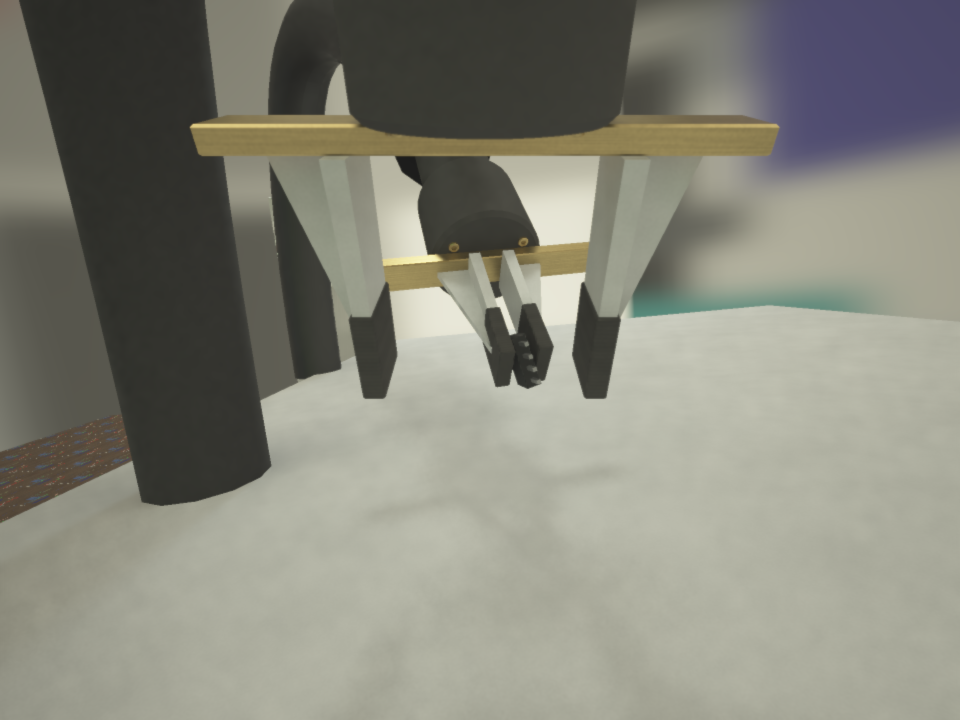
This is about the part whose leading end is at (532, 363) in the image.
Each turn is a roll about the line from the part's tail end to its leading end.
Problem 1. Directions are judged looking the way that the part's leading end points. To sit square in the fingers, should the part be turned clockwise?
No
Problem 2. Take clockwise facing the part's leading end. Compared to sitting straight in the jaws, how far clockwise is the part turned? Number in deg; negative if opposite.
-13
